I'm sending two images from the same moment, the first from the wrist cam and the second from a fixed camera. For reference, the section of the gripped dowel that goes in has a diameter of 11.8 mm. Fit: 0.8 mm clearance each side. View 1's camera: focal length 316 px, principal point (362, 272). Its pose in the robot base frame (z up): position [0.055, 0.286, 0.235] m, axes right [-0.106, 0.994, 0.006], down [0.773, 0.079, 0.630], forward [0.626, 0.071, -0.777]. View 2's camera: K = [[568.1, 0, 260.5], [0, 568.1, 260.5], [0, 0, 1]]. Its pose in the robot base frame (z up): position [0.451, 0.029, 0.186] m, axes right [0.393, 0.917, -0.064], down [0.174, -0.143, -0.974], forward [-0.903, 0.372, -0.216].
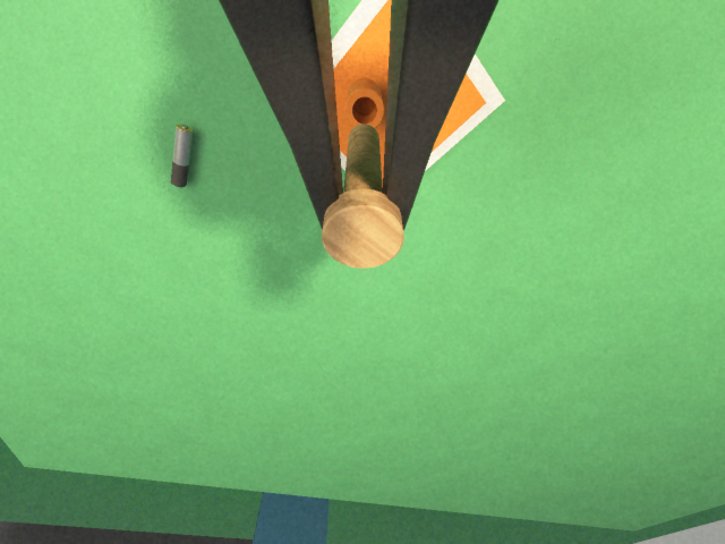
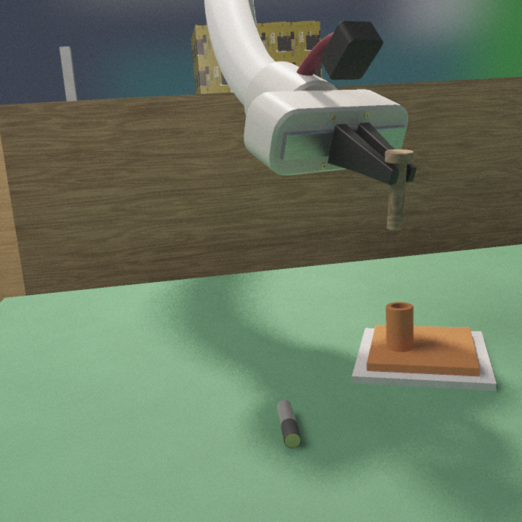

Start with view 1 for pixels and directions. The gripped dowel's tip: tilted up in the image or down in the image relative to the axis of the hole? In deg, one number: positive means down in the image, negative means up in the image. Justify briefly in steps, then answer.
Tip at (363, 139)
50 mm back along its center line: (362, 218)
If it were straight, that would be at (365, 197)
The difference has a component of 21.3 px down in the image
At about 3.4 px/mm, that's 21.3 / 3.4 = 6.3 mm
Its back end leans asin(6.3 / 50) = 7° that way, so its tip points up in the image
Final answer: -7
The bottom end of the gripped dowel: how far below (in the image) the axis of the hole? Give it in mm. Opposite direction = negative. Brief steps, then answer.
Tip at (363, 139), hole at (364, 110)
Gap along the axis ≈ 61.6 mm
Pushed straight in, it lands at (362, 104)
Its miss has a component of 6.7 px up in the image
Scale that way ≈ 2.06 px/mm
Offset = 6.7 / 2.06 = 3.3 mm
Final answer: -3.3
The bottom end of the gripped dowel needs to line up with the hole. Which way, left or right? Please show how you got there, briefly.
Tip at (363, 139), hole at (364, 110)
Gap along the axis ≈ 61.6 mm
Pushed straight in, it lands at (362, 104)
Its miss has a component of 1.9 px left
Scale that way ≈ 1.86 px/mm
Offset = 1.9 / 1.86 = 1.0 mm
Final answer: Right
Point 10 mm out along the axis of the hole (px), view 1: (364, 115)
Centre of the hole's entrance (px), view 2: (399, 305)
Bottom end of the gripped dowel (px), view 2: (394, 228)
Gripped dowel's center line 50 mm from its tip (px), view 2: (398, 164)
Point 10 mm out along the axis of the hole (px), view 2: (399, 293)
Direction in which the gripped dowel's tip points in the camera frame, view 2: [0.01, 0.94, 0.33]
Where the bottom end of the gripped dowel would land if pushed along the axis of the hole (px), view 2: (395, 305)
